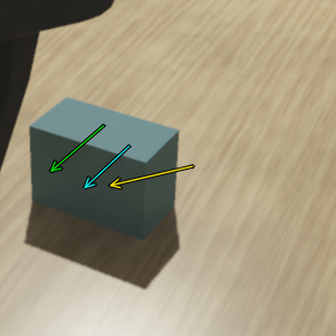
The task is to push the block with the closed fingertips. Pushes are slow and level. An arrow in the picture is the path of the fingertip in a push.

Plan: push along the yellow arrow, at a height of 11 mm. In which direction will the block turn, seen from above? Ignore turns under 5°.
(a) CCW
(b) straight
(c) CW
c
